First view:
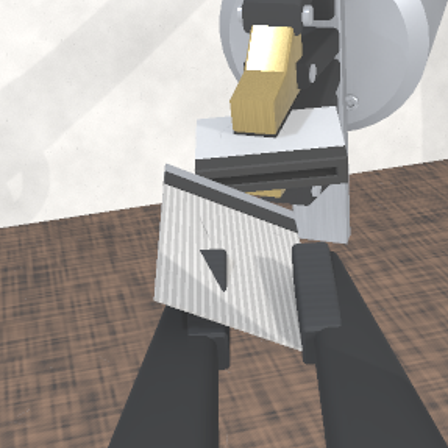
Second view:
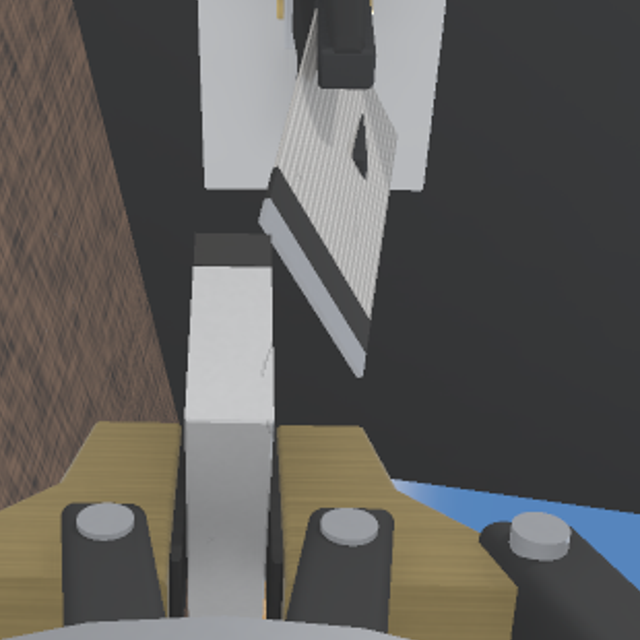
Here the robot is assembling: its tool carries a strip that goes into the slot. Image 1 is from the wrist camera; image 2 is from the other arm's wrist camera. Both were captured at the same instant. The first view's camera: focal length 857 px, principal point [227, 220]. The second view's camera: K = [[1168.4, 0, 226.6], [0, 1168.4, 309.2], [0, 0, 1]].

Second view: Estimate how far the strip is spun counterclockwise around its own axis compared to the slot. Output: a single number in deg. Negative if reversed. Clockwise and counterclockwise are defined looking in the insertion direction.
-29.2
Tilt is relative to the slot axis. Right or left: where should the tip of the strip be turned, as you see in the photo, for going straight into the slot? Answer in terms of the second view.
right
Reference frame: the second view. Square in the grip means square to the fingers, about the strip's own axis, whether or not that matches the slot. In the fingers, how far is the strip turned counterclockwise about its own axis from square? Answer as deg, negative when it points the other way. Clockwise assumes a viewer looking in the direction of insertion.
-27.4
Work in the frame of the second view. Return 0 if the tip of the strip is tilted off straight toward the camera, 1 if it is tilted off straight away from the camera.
1
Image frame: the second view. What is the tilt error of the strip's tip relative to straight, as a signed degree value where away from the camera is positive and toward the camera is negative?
+1.9°
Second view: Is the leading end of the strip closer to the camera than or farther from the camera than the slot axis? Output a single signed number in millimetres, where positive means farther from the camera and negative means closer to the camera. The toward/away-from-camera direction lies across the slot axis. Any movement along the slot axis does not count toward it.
9.3
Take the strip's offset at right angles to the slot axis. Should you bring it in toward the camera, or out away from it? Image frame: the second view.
In toward the camera
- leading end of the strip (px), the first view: [229, 189]
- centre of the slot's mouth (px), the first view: [272, 177]
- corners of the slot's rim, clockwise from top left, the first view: [207, 179], [336, 167], [337, 175], [208, 187]
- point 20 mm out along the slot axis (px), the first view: [277, 230]
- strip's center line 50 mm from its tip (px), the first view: [242, 322]
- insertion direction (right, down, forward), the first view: [-0.01, -0.58, 0.81]
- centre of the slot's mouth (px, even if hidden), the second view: [230, 356]
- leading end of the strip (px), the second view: [313, 303]
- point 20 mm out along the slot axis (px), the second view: [233, 235]
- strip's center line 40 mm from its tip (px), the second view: [351, 111]
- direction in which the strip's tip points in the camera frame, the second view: [-0.19, 0.70, -0.69]
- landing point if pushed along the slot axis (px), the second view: [319, 414]
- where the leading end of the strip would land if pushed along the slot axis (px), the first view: [228, 143]
